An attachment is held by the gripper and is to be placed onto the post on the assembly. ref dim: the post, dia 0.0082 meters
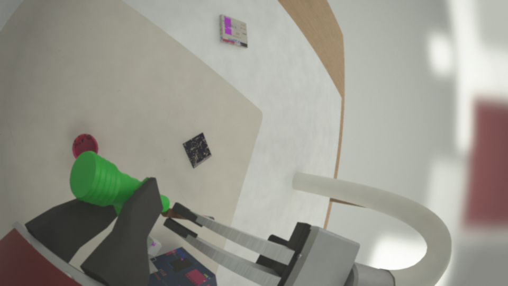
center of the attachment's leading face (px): [162, 203]
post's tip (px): [164, 211]
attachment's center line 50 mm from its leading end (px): [122, 190]
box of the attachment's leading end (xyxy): [155, 195, 170, 212]
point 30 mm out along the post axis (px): [144, 207]
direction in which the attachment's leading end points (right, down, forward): [0.03, 0.42, 0.91]
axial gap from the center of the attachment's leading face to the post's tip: 2 mm
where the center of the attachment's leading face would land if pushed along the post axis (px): [163, 204]
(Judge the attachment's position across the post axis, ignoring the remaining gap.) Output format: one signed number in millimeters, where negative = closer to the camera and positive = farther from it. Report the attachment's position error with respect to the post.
2
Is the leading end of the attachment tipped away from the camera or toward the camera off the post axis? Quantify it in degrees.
toward, 1°
